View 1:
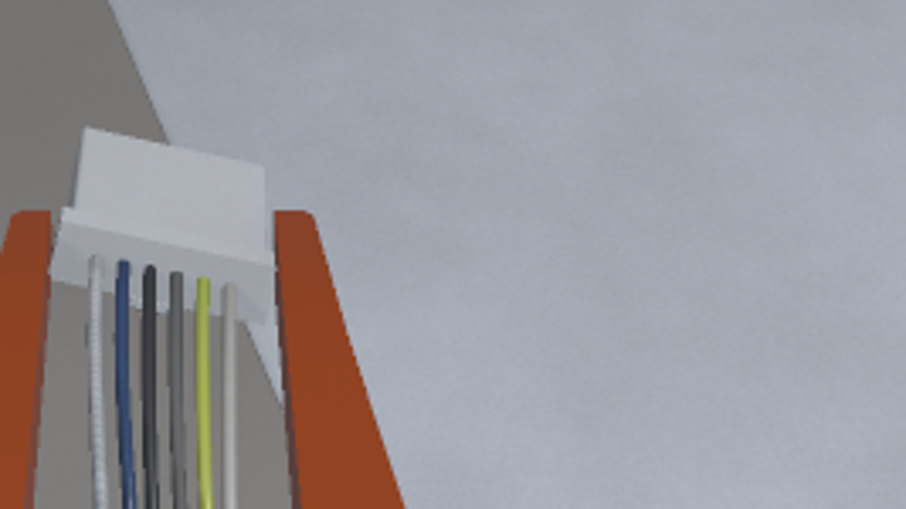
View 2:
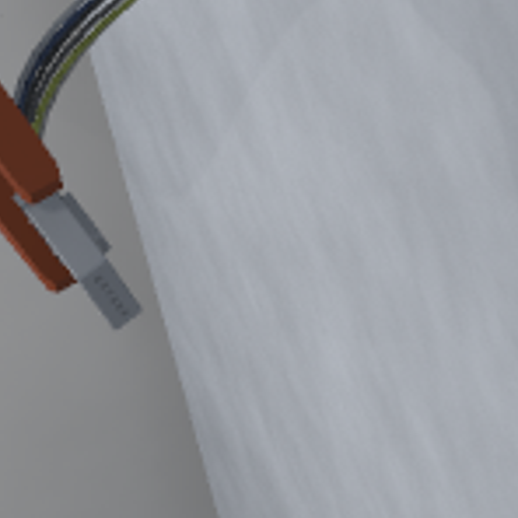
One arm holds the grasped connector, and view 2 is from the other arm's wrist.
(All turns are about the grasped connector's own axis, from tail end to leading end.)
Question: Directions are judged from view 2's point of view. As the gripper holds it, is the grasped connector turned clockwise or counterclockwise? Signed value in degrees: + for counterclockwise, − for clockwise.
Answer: 12.7
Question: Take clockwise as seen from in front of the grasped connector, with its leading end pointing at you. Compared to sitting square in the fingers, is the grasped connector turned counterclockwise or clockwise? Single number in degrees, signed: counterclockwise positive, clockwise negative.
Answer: 12.7
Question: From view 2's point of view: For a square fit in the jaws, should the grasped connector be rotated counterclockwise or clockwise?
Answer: Clockwise
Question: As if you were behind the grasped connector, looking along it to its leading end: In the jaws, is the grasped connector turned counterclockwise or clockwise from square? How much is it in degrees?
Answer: Clockwise, 12.7°
